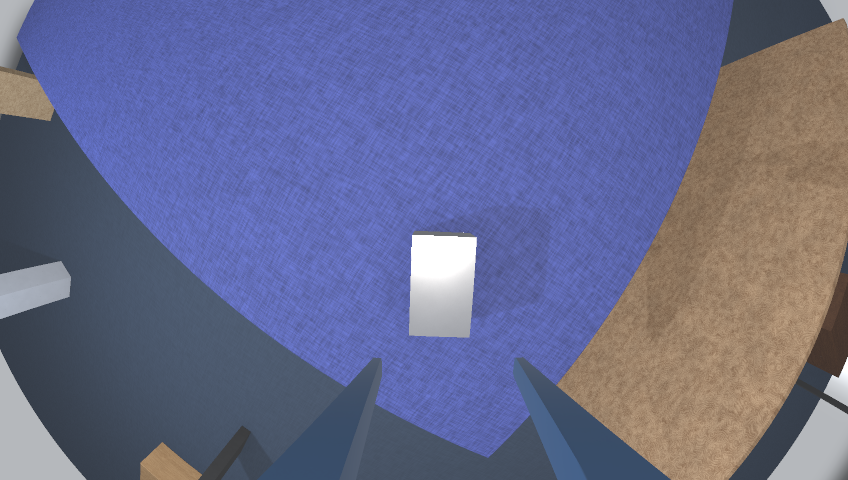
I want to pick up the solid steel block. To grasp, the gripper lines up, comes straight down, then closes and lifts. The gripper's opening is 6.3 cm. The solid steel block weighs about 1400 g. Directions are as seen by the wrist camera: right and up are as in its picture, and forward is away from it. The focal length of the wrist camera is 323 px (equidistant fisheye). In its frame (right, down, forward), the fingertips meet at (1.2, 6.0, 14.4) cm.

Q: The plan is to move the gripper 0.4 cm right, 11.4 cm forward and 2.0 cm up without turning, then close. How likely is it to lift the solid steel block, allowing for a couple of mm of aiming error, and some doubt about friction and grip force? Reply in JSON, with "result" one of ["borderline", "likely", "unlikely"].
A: {"result": "borderline"}
